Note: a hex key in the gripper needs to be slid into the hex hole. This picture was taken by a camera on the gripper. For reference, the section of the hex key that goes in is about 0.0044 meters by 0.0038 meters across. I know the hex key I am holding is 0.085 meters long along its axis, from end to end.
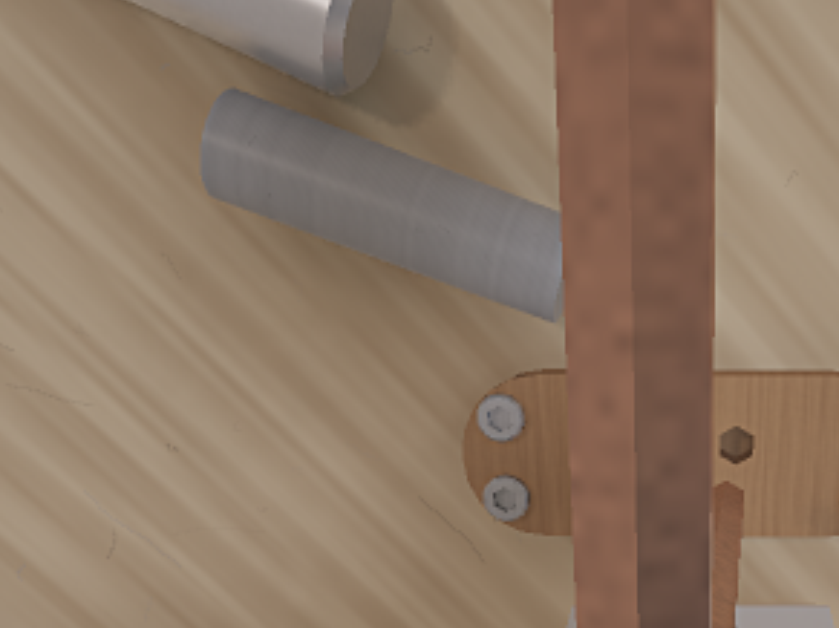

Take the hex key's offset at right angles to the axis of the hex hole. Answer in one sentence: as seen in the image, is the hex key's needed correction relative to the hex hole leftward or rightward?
Its needed correction is rightward.

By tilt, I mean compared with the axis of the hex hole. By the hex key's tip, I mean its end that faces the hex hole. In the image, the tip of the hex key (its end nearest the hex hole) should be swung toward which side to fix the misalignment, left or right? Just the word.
left

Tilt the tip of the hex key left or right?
Left

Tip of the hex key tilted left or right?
Right

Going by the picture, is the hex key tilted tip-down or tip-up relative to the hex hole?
tip-down

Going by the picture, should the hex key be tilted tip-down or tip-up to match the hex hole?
tip-up

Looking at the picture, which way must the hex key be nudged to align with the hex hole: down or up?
Up

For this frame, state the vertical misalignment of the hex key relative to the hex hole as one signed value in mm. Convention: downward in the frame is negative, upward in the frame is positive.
-1.7 mm

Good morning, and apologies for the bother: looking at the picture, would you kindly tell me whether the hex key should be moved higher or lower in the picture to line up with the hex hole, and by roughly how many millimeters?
Higher, by 1.7 mm
